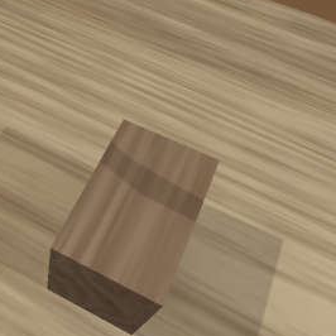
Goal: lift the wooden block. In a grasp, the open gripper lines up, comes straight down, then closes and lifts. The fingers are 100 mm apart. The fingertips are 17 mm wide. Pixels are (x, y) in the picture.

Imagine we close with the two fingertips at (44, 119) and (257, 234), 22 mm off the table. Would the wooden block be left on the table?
No
